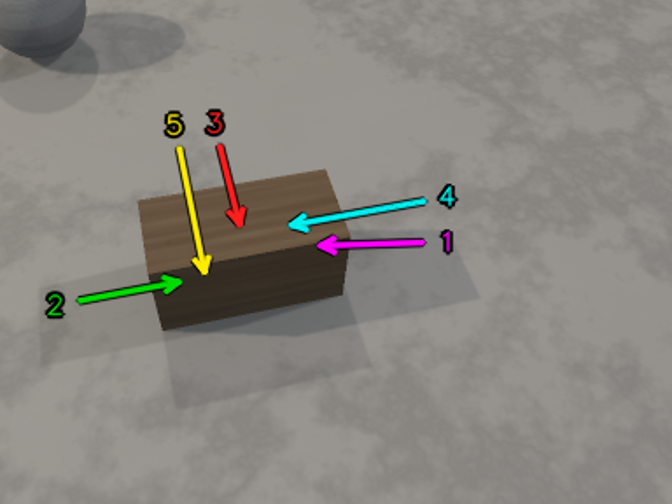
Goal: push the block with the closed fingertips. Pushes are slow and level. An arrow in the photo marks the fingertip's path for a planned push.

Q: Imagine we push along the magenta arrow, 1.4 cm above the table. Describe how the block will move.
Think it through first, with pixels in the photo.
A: The push goes from [422, 242] to [320, 245].
In the photo, it goes mostly left.
The center of mass is at [244, 249].
The push's line passes through the center of mass.
Pushing left, through the center of mass, slides it with almost no turn.
Answer: It slides along with almost no turn.
